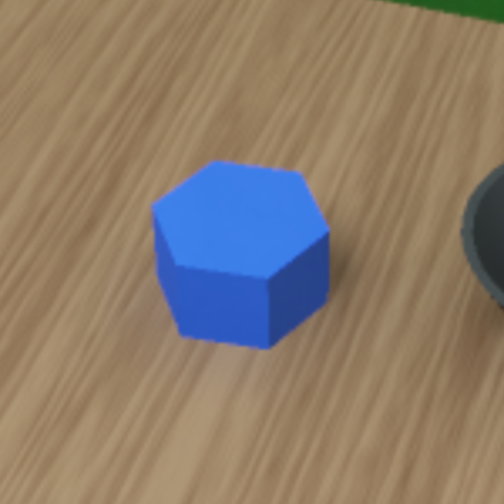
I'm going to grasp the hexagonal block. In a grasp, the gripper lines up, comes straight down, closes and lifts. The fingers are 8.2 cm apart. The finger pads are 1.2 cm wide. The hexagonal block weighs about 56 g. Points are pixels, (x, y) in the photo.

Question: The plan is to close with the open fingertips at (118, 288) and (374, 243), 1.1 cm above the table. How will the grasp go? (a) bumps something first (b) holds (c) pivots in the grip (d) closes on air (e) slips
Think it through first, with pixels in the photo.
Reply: Way in: clear.
The fingers overlap it by 1.9 cm from their tips.
Width at the pads: 4.8 cm
Once gripped, the pads press on it head-on.
Weight: about 56 g
Center of mass: (241, 254), 0.2 cm horizontally from the middle of where it's gripped
The pads can hold that.
Answer: b
